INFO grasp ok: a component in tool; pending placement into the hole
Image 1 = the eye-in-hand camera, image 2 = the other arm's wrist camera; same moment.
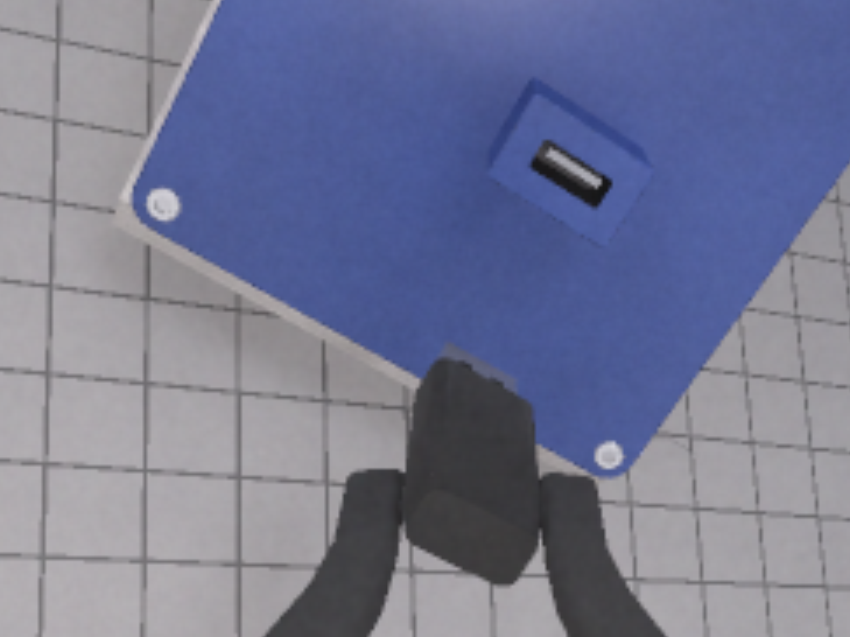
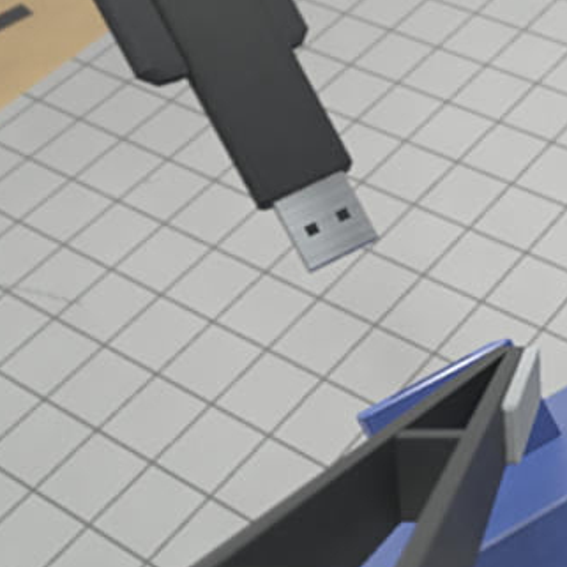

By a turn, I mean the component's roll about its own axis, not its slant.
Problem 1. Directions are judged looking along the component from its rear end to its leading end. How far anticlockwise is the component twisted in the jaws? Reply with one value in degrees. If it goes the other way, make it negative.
-29
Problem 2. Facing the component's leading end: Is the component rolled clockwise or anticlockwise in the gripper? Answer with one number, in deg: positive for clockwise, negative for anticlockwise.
-29
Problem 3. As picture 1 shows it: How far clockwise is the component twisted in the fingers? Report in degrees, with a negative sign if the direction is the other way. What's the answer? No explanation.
29
